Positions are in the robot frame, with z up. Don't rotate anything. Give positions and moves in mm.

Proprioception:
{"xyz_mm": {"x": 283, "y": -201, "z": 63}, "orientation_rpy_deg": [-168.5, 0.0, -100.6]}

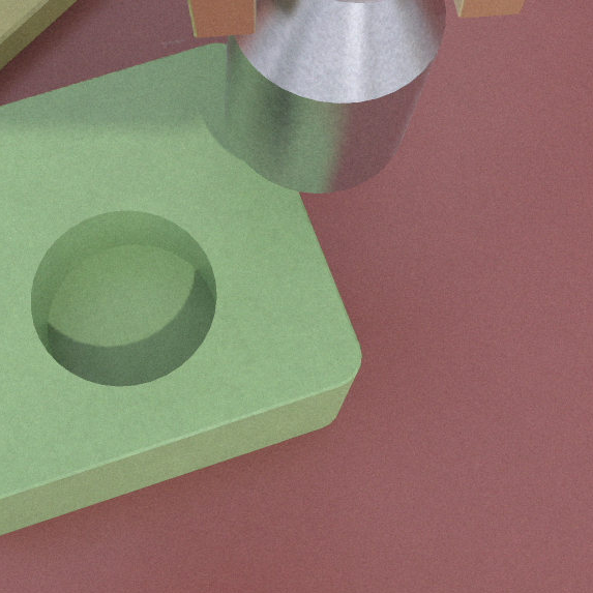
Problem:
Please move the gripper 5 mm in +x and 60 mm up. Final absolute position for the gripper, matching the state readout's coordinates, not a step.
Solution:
{"x": 288, "y": -201, "z": 123}
